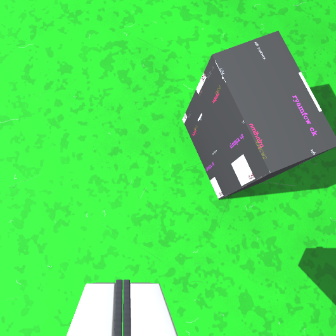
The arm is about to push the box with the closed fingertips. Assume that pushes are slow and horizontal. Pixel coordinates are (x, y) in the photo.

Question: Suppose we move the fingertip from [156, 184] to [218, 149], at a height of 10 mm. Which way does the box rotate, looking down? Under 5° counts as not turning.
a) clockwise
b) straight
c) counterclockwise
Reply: b
